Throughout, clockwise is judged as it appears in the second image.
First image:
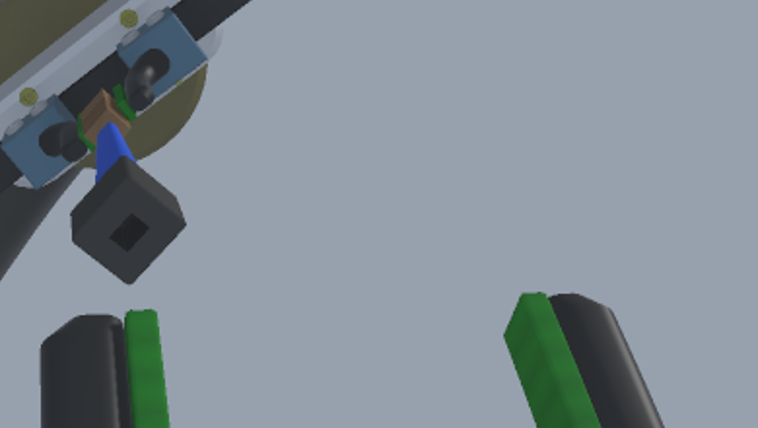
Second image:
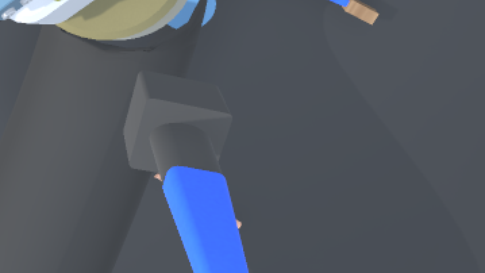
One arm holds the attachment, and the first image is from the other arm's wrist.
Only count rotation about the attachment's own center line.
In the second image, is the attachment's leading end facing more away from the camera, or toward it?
Away

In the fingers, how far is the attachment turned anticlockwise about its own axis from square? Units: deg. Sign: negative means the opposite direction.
-11
